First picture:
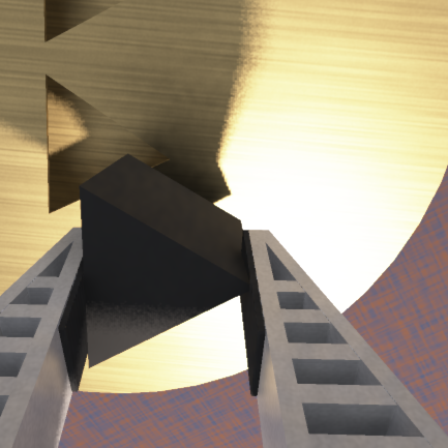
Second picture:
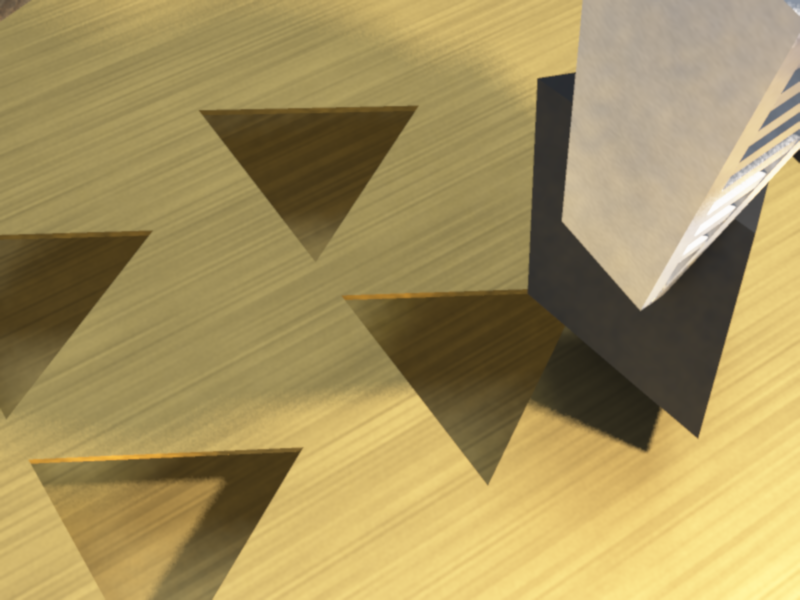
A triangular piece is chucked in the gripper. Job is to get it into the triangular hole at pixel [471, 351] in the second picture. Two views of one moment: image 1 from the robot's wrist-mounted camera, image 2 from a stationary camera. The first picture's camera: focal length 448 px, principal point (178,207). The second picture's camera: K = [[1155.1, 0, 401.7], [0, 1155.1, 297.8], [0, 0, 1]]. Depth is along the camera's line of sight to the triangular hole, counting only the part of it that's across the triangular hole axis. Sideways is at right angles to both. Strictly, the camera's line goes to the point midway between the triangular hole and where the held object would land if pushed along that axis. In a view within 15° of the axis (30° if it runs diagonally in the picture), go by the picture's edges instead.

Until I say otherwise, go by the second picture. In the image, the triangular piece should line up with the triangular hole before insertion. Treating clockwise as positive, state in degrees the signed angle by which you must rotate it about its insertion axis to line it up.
+5.0°
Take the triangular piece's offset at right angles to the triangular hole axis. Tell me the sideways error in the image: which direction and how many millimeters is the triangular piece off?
Right, 29.1 mm
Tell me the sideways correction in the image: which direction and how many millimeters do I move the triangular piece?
Left, 29.1 mm
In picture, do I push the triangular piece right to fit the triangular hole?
No
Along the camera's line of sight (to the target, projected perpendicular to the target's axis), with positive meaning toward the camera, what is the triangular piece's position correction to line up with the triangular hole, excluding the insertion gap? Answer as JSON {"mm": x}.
{"mm": 10.9}
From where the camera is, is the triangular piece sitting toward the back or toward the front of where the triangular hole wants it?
back
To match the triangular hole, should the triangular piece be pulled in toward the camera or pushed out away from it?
Pulled in
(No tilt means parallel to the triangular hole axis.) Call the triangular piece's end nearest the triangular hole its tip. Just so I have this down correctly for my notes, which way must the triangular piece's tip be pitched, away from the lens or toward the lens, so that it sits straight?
Away
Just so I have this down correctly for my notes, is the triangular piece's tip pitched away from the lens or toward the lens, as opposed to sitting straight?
Toward
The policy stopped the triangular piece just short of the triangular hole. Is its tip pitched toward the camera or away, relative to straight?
Its tip is pitched toward the camera.
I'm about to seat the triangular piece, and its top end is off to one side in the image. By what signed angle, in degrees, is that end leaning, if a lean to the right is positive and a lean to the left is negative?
-6.9°
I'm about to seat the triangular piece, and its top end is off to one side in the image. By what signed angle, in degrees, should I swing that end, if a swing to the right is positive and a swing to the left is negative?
6.9°
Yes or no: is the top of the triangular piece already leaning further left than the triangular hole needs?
yes
